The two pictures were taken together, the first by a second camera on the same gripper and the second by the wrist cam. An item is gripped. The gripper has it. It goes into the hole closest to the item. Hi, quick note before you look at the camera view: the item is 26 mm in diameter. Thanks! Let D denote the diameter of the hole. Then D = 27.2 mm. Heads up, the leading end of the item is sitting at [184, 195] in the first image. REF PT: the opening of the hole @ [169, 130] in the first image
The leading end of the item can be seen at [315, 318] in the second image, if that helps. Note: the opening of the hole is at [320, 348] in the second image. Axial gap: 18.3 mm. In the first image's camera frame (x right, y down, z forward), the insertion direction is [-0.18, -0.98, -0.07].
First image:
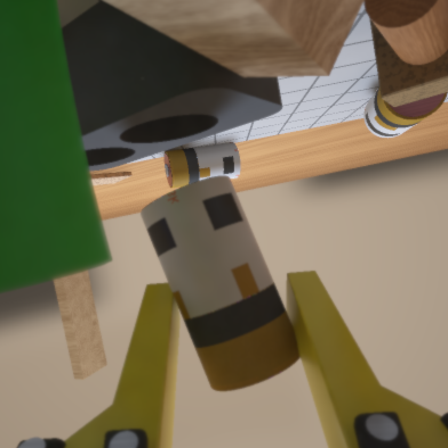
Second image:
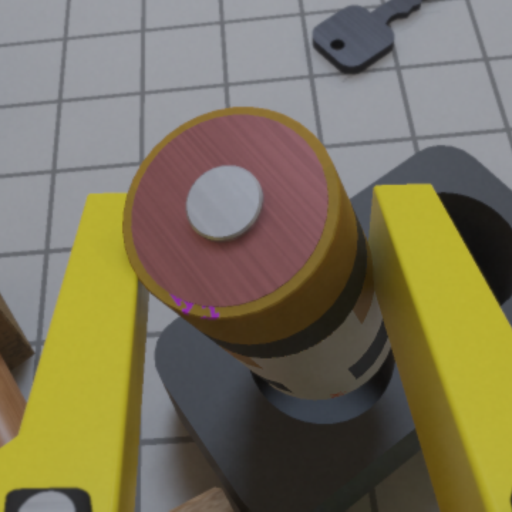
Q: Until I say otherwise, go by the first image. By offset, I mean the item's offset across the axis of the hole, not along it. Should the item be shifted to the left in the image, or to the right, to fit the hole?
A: It should be shifted to the left.

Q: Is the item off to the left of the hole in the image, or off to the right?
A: It's off to the right.

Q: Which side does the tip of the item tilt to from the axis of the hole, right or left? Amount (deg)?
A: 11.8 degrees left

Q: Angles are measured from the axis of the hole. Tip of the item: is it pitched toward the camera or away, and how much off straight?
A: Away, 7.4°

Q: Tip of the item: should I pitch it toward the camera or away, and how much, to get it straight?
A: Toward, 7.4°

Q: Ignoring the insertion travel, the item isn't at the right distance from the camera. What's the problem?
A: It's too close to the camera.

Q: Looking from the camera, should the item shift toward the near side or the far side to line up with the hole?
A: Far side
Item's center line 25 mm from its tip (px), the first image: [220, 281]
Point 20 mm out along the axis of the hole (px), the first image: [182, 202]
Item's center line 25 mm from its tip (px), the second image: [278, 272]
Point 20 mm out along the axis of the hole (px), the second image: [320, 304]
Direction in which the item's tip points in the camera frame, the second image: [0.32, 0.45, 0.83]
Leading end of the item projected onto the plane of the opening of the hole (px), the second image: [315, 357]
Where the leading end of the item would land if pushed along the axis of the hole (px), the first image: [172, 128]
